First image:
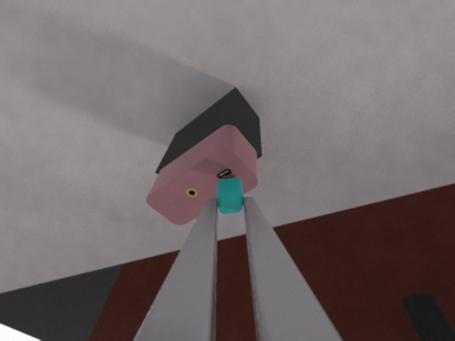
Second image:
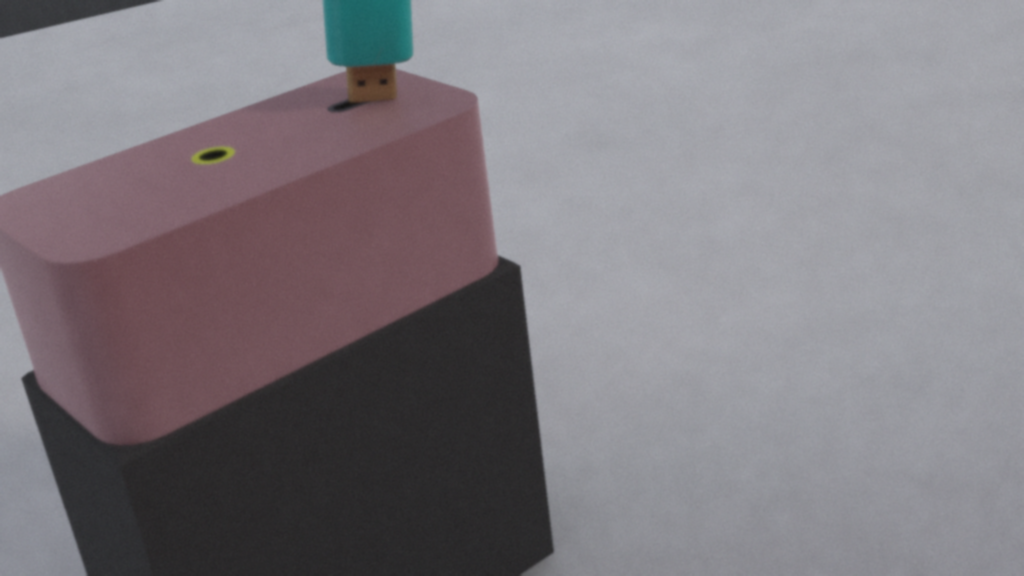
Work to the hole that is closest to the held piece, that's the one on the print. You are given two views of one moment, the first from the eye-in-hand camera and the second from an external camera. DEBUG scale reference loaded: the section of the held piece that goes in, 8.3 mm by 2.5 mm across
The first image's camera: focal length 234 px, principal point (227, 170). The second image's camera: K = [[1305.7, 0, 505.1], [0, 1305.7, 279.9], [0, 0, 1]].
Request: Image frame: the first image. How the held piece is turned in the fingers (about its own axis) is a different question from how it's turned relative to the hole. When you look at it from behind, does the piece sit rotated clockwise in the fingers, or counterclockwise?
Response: counterclockwise
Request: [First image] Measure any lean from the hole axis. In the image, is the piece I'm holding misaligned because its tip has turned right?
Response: No
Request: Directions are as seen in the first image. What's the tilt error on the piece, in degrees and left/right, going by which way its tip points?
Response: 5° left
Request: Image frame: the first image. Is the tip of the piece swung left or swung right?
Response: It's swung left.
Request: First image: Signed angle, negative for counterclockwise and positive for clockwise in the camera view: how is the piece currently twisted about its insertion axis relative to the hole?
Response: 29°
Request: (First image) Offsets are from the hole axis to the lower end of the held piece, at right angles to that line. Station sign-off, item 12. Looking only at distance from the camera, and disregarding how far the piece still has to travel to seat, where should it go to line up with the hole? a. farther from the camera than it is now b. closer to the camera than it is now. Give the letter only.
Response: b
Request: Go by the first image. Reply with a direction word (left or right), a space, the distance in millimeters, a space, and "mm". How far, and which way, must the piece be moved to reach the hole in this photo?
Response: left 3.3 mm
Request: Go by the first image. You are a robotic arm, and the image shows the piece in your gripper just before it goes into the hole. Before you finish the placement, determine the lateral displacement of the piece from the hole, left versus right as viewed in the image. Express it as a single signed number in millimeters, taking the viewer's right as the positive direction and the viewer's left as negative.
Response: +3.3 mm
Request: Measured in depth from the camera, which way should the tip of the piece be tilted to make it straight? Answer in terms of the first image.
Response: Toward the camera
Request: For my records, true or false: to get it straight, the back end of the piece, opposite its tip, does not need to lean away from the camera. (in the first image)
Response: False
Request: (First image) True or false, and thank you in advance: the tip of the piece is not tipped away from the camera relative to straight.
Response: False
